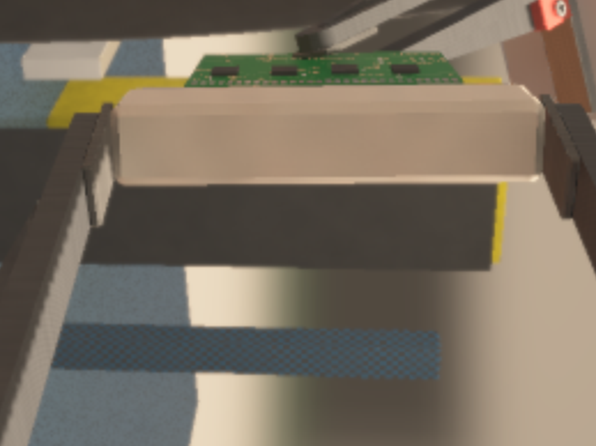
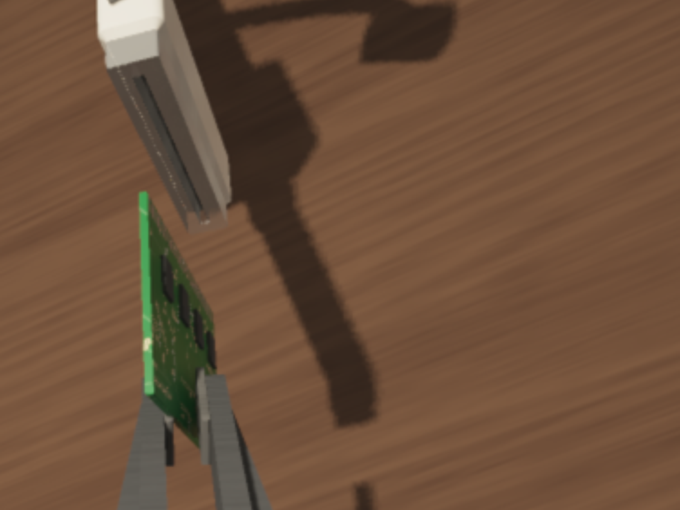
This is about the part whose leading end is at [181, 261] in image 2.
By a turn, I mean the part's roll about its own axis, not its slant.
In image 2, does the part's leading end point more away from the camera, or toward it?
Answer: Away

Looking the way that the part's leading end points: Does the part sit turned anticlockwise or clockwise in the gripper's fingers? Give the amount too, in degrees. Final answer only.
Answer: Anticlockwise, 15°

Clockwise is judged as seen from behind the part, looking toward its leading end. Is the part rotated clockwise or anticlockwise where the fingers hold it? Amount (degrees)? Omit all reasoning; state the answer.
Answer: Anticlockwise, 15°

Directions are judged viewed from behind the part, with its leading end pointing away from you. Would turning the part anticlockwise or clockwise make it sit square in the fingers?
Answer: Clockwise
